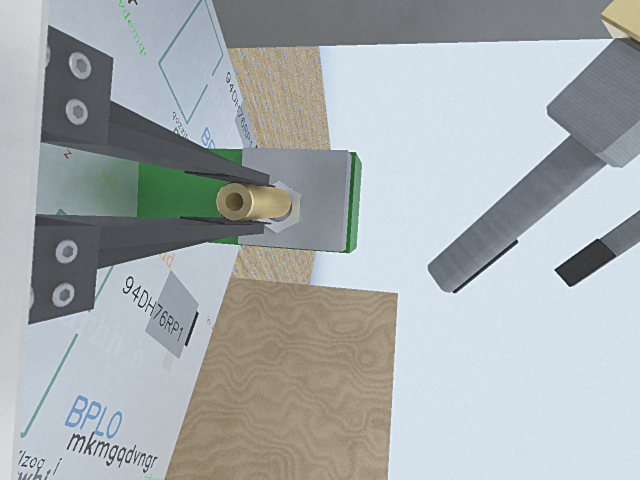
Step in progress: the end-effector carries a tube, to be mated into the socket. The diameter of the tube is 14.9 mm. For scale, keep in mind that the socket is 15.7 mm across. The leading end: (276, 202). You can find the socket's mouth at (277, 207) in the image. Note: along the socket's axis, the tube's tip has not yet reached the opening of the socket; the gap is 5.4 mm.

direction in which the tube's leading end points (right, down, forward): [0.19, -0.08, 0.98]
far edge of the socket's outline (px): (263, 205)
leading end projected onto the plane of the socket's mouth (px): (279, 203)
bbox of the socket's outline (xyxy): [263, 192, 292, 221]

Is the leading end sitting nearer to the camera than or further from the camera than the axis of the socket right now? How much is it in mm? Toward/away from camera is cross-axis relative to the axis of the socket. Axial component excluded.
nearer, 0.8 mm

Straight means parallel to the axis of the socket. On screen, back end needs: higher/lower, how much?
Higher, 2°

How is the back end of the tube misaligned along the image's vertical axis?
Tilted down
